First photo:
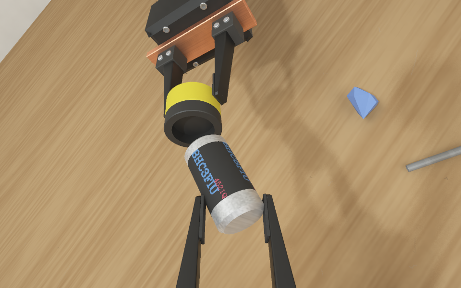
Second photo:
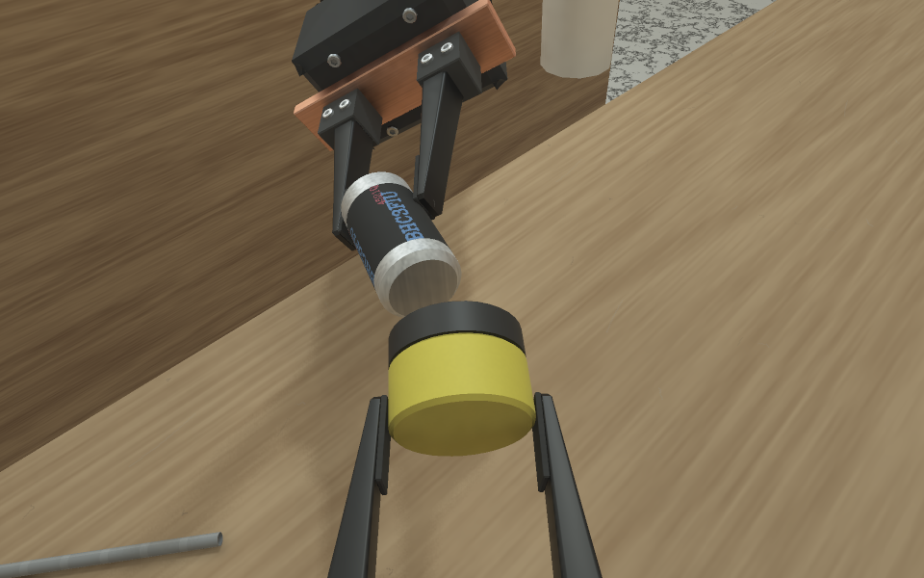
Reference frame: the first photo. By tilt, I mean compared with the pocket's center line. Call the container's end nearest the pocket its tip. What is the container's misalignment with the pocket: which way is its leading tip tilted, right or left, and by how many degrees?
Left, 21 degrees
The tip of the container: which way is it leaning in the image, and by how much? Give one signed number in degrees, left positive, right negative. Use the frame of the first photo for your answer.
21°
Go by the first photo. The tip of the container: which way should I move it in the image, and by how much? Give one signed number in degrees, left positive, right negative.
-21°
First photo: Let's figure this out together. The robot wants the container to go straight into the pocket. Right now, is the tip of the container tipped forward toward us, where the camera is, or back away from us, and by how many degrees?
Back away from us, 2 degrees.
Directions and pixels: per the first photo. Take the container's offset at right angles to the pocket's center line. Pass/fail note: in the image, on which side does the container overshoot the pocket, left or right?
Right
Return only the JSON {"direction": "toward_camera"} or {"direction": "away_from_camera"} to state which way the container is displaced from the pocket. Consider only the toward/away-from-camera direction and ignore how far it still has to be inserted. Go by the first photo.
{"direction": "toward_camera"}
